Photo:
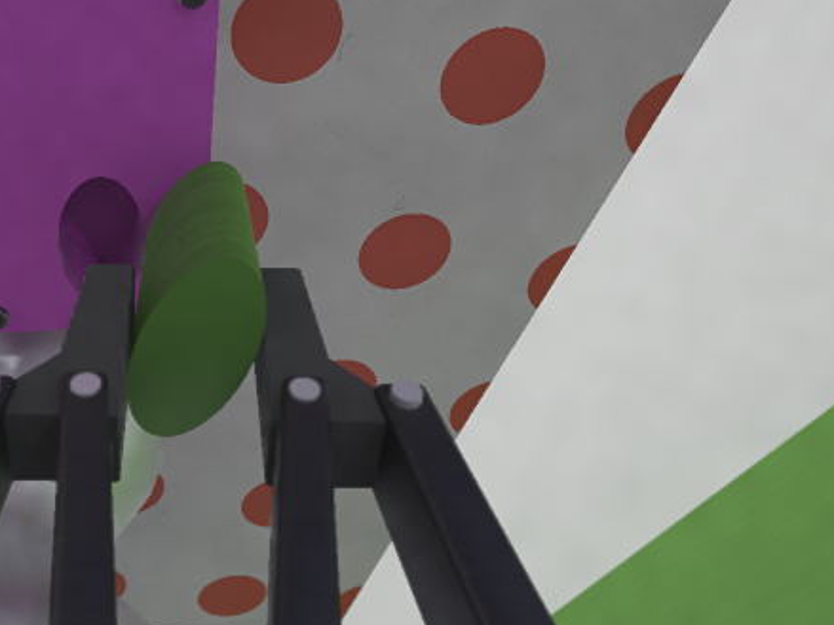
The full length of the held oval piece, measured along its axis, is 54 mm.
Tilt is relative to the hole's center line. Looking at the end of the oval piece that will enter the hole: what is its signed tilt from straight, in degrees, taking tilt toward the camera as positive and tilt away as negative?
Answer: -15°
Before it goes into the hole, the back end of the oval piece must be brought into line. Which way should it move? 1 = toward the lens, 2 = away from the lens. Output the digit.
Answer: 2
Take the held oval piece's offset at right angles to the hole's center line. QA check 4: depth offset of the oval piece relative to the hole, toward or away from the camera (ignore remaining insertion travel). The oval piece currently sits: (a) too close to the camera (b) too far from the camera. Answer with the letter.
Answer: a
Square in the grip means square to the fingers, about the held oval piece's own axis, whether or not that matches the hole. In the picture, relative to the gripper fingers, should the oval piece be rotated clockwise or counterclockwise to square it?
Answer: It should be rotated counterclockwise.
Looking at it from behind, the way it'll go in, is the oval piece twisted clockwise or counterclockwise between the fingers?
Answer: clockwise
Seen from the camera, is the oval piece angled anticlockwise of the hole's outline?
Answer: No
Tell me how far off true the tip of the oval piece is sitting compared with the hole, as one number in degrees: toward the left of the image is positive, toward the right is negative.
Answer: -6°
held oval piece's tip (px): (193, 231)
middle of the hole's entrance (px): (101, 242)
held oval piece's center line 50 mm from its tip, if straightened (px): (229, 396)
